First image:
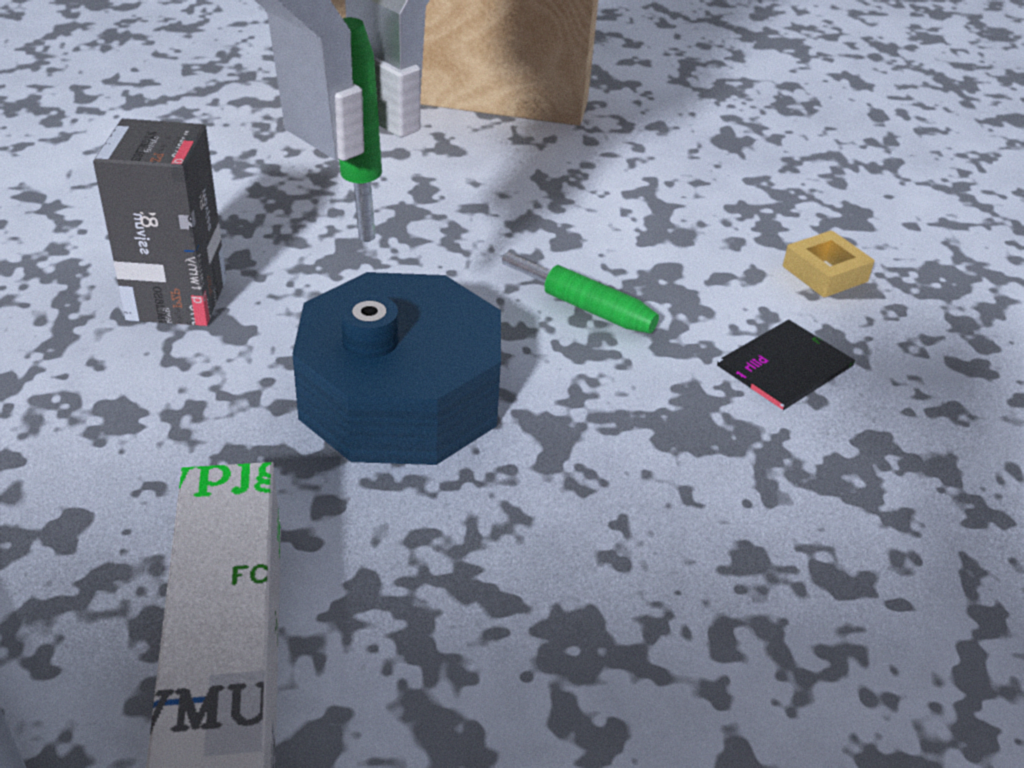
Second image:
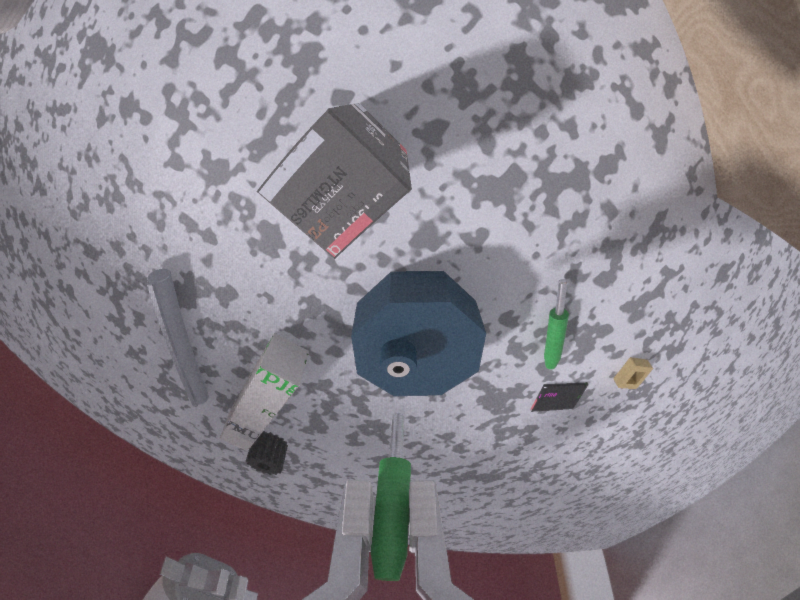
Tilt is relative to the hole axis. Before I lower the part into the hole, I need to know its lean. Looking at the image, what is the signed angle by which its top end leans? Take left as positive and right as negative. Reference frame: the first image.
3°
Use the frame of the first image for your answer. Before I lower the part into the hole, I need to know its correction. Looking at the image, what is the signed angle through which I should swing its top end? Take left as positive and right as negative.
-3°
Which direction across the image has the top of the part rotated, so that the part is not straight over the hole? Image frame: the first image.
Left
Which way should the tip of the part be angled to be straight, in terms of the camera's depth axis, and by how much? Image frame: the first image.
Toward the camera, 2°
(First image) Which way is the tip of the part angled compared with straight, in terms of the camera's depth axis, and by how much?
Away from the camera, 2°
